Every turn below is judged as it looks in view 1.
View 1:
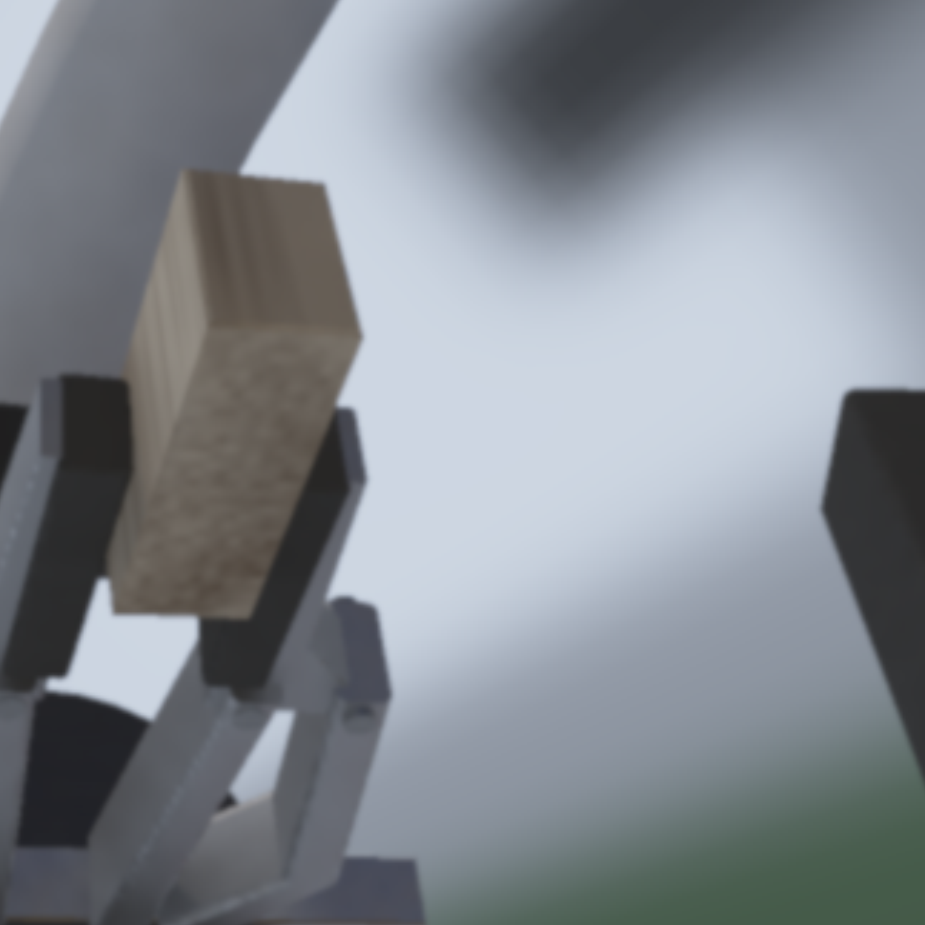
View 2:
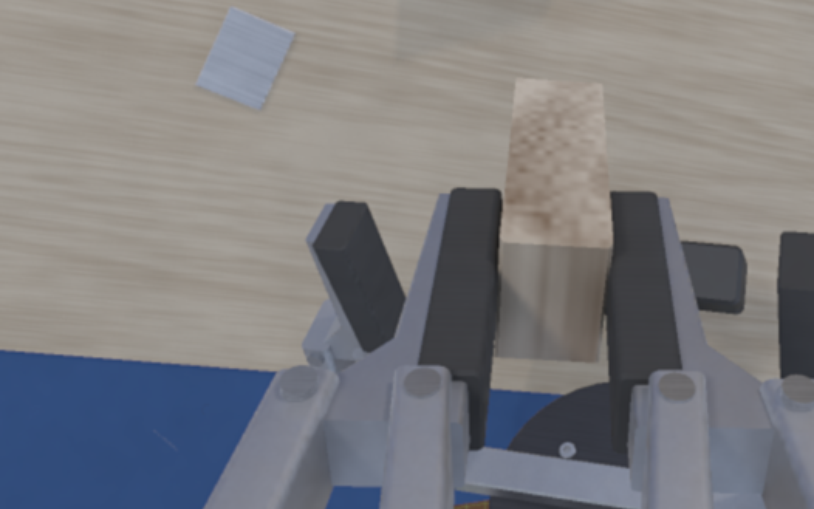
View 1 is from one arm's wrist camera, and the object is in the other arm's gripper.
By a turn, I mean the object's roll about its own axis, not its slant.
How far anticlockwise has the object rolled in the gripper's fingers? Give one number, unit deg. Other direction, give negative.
+3
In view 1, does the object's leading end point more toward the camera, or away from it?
toward
